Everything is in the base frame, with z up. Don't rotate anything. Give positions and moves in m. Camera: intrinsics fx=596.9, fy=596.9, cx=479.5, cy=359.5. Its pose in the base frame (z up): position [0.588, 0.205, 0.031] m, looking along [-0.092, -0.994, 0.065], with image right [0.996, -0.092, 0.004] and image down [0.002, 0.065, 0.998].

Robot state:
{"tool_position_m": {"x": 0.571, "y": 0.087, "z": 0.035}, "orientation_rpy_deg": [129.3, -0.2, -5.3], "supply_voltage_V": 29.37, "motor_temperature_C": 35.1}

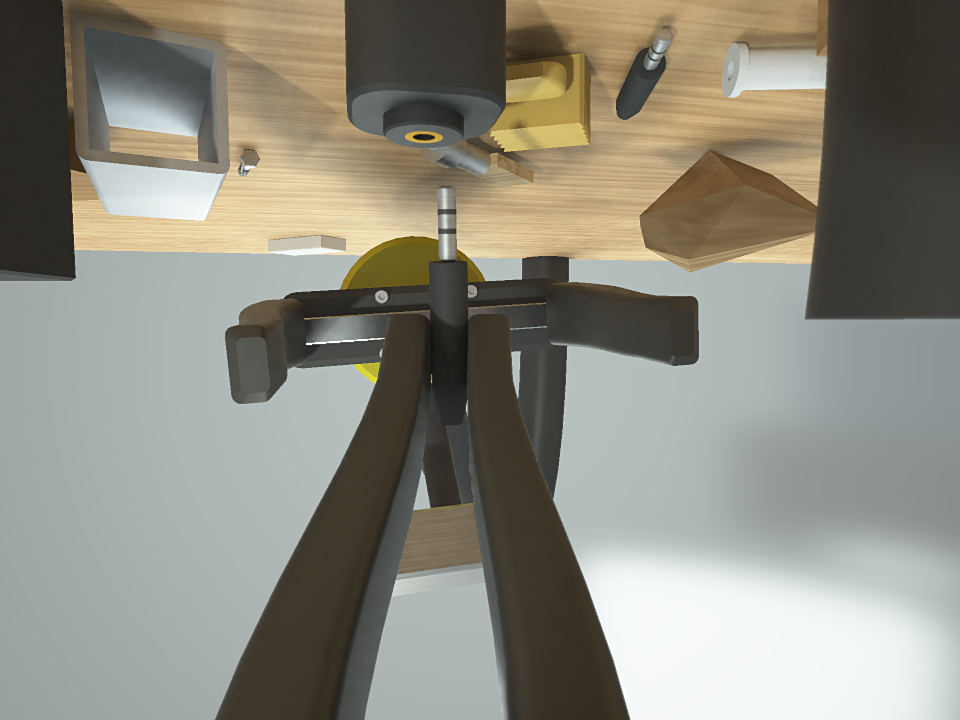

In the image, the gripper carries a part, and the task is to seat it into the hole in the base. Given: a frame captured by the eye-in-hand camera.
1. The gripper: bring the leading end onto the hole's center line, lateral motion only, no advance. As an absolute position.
{"x": 0.567, "y": 0.085, "z": 0.035}
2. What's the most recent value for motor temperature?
35.1 C
